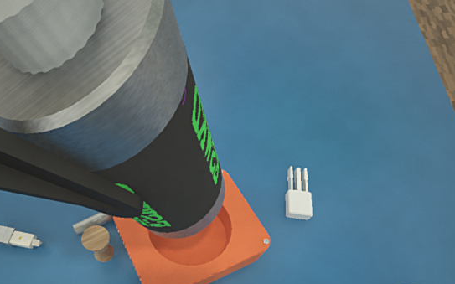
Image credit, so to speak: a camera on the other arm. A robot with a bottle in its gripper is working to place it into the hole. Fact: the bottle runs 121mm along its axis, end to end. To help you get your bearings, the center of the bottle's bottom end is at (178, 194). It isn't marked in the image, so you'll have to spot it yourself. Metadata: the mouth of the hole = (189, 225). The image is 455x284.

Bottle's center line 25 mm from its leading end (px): (165, 176)
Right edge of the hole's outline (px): (231, 230)
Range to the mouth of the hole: 20.3 cm
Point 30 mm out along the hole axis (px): (193, 204)
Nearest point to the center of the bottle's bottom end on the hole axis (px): (194, 198)
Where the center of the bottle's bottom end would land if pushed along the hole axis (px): (176, 221)
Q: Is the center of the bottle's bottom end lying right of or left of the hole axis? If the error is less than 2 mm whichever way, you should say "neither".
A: Left
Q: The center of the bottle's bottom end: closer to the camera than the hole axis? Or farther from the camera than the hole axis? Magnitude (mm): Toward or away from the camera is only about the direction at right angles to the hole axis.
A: 1.6 mm farther
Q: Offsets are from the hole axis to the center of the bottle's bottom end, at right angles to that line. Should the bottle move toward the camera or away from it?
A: toward
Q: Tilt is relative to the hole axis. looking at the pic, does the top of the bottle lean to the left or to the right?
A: left
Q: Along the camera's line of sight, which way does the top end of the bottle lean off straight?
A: Toward the camera
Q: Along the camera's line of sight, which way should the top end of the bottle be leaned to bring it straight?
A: Away from the camera
